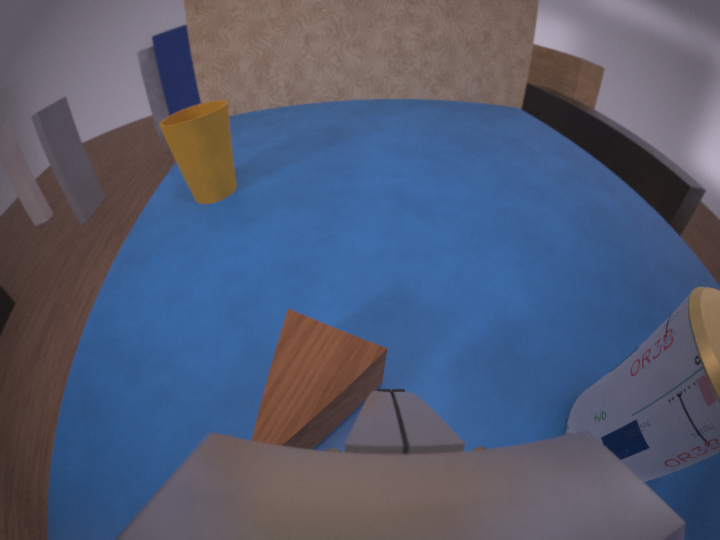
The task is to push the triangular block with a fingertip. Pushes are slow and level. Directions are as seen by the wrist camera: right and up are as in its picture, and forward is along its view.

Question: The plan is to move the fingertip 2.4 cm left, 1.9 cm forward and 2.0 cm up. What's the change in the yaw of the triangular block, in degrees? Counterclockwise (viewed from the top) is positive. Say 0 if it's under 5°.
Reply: 34

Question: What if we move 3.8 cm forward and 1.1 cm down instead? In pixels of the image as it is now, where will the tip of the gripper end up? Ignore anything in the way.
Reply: (383, 392)

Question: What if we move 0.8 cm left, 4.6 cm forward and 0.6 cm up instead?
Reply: (369, 360)

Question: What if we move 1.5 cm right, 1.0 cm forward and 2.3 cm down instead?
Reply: (416, 433)

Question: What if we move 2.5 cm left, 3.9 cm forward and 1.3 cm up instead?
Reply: (337, 351)

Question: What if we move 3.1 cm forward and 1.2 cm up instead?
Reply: (384, 356)

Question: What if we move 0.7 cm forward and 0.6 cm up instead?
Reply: (389, 385)

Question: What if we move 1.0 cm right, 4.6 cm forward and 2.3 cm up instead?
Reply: (399, 330)

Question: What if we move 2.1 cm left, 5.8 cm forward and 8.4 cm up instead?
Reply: (346, 226)
